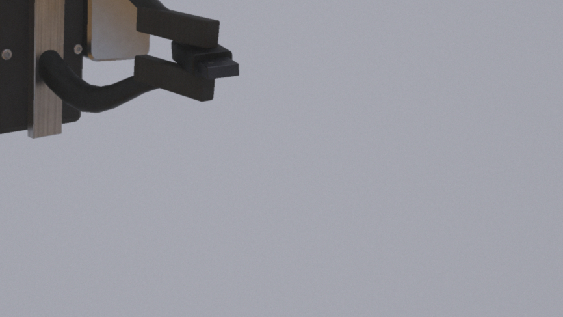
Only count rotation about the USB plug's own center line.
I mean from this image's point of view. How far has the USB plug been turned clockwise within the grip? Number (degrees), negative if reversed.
-8

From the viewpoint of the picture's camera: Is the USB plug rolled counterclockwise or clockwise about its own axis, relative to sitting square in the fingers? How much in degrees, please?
8° counterclockwise

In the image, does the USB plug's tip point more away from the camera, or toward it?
Toward

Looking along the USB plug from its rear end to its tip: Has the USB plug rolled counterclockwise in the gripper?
No
